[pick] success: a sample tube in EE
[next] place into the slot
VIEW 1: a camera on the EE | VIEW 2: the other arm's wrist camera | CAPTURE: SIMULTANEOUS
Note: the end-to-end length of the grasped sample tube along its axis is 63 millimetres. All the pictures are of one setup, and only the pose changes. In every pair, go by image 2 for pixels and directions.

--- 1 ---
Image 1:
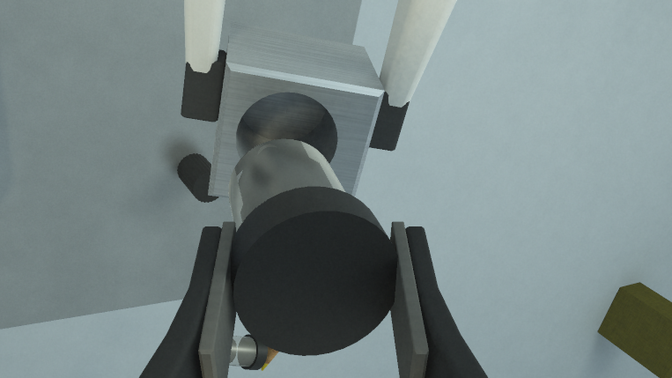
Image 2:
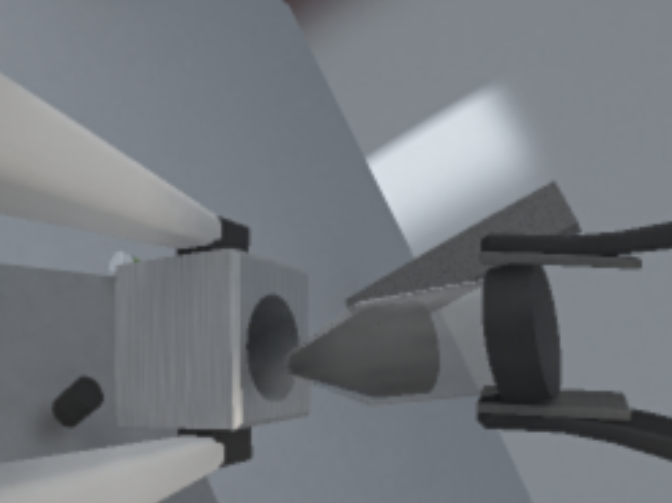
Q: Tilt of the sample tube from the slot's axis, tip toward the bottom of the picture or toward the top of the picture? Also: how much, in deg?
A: Down, 5.8°

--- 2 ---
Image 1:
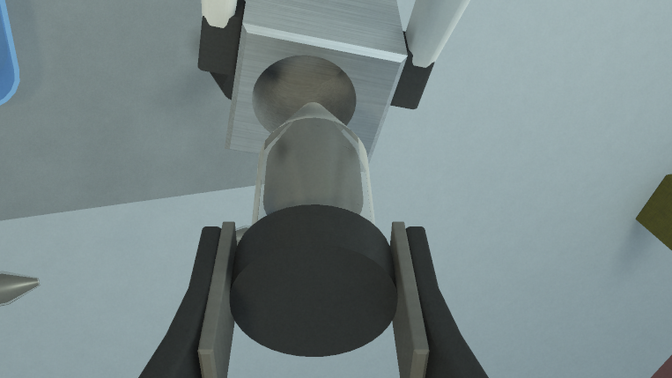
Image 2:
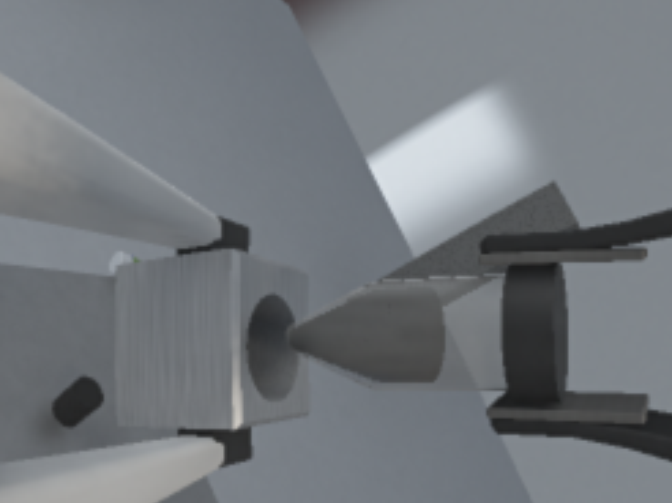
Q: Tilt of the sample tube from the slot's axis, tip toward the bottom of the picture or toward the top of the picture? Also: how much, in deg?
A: Up, 0.4°

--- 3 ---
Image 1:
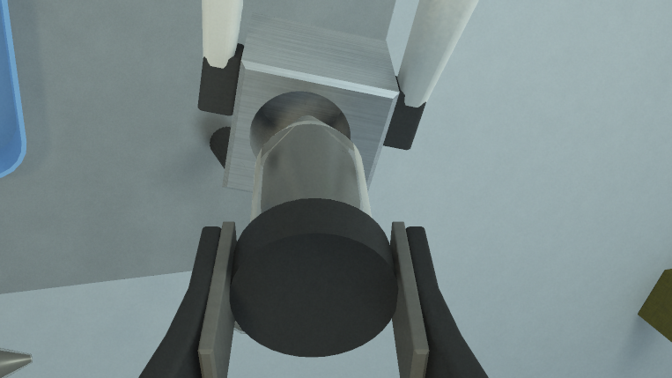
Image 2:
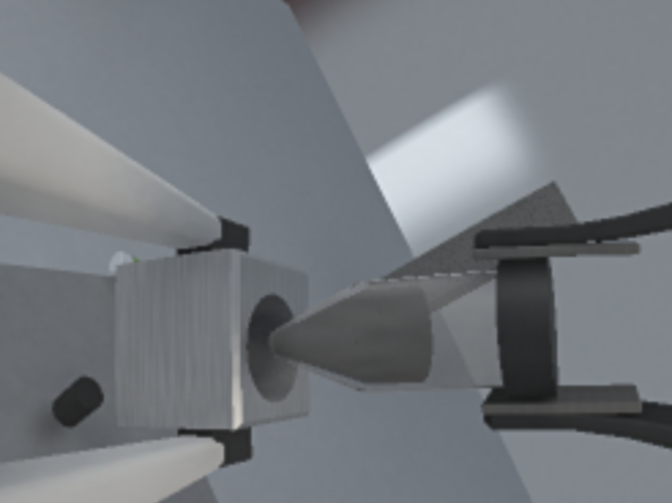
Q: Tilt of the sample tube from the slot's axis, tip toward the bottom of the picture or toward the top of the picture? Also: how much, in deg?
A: Down, 1.6°
